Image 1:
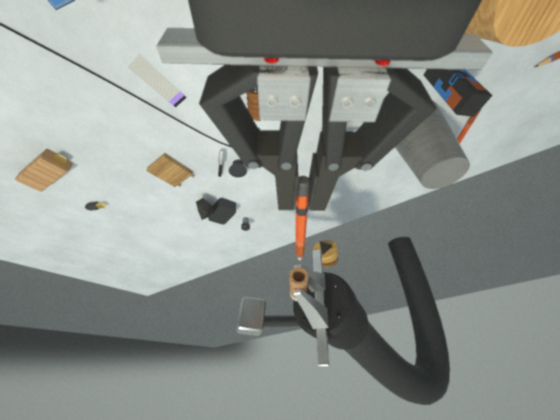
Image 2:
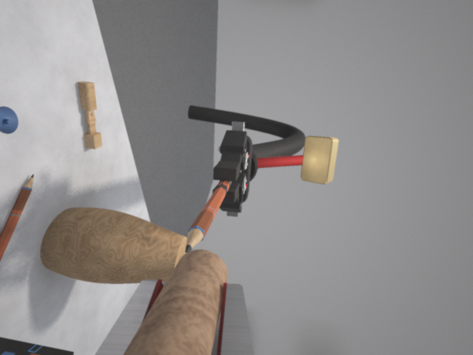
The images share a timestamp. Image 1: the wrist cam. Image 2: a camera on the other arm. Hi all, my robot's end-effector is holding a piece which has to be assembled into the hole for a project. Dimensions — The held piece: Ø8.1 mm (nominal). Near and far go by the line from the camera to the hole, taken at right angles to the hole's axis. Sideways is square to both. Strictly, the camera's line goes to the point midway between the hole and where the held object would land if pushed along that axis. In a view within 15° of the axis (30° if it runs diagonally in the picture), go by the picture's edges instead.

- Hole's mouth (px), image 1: (298, 275)
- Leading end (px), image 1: (299, 260)
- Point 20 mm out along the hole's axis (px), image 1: (299, 268)
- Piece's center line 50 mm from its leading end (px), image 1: (300, 234)
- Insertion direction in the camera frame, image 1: [0.05, 0.56, 0.83]
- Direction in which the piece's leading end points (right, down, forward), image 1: [0.05, 0.56, 0.83]
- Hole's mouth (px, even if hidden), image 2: (202, 272)
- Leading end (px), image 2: (186, 251)
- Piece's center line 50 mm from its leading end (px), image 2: (211, 207)
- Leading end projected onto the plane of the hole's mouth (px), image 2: (174, 271)
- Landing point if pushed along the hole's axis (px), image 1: (299, 266)
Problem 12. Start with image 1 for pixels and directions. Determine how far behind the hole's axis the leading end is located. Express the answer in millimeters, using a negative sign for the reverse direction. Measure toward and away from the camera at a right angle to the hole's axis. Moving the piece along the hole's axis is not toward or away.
10.0
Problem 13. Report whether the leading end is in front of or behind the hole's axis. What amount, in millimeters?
Behind, 10.0 mm
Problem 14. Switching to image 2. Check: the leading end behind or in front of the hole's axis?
Behind
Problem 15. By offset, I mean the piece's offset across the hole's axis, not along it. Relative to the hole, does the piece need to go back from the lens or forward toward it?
Forward toward the lens, 4.5 mm.
